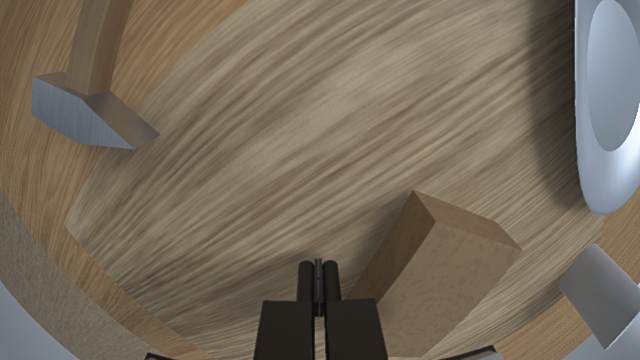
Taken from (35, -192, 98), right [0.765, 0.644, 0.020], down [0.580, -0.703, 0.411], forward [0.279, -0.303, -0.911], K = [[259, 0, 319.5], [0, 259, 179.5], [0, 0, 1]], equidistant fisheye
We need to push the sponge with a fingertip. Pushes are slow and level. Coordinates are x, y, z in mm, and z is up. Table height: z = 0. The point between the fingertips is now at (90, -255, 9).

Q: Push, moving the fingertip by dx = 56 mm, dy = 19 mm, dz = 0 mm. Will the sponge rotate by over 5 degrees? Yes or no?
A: No
